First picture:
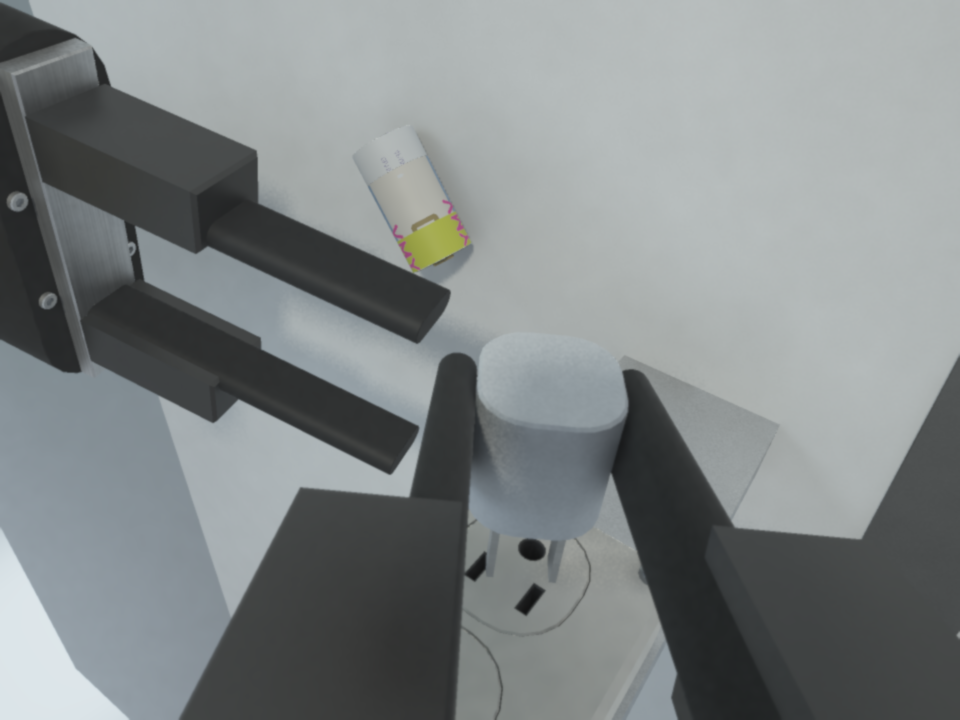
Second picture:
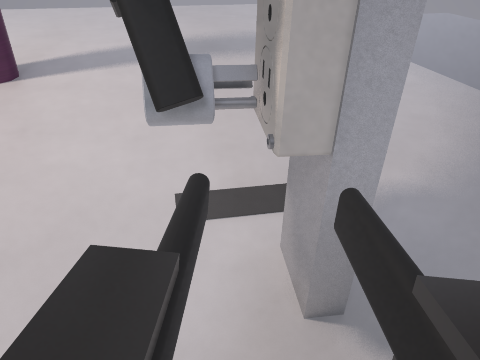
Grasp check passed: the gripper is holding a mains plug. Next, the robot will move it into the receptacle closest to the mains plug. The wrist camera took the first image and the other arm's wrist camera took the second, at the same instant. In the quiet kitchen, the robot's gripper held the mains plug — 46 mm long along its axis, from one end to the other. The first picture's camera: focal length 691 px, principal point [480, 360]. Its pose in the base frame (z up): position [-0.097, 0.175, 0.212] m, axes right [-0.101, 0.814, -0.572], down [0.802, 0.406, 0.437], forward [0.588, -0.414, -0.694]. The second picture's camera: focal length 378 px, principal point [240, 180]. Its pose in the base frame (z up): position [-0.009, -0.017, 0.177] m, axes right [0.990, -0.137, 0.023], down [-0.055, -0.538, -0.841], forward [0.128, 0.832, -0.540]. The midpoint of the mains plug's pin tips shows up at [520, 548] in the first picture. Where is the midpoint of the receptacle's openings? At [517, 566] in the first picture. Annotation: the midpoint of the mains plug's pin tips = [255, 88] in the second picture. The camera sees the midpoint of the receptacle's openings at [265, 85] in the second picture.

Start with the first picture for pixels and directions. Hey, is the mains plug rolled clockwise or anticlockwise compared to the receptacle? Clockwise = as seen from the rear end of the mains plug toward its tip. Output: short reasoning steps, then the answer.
Across its tip, its midline runs from [487, 545] to [553, 551]
Matched to the receptacle, that would run from [492, 531] to [549, 565]
So it's rolled about 32° anticlockwise
So: anticlockwise
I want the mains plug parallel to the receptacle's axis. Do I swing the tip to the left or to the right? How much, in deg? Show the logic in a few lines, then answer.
Tip at [520, 548]
30 mm back along its center line: [539, 443]
If it were straight, that would be at [542, 444]
The difference has a component of 2.8 px to the left
At about 5.4 px/mm, that's 2.8 / 5.4 = 0.5 mm
Its rear end leans asin(0.5 / 30) = 1° that way, so its tip points to the right
So: 1 degree left
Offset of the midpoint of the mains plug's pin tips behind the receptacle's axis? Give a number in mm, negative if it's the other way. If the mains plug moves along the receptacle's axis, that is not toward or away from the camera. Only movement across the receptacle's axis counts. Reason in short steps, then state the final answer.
The first picture: tip at [520, 548], receptacle at [517, 566]
The second picture: tip at [255, 88], receptacle at [265, 85]
Let g be the gap along the axis, d the offset away from the first picture's camera, and s the offset to the right in the first picture
s ≈ -0.2 mm
In the first picture it looks 3.8 mm out along the axis: 0.62 g + 0.79 d = 3.8
In the second picture it looks 4.3 mm out along the axis: 0.98 g - 0.01 d + 0.2 s = 4.3
Solving: g = 4.4 mm, d = 1.3 mm
So: 1.3
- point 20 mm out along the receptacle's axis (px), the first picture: [531, 502]
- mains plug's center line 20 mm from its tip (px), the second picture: [208, 90]
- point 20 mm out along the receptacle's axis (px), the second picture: [219, 86]
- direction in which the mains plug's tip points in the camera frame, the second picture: [0.99, -0.06, 0.14]
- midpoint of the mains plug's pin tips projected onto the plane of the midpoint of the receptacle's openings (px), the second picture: [265, 88]
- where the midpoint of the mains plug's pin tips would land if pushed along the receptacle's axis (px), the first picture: [517, 561]
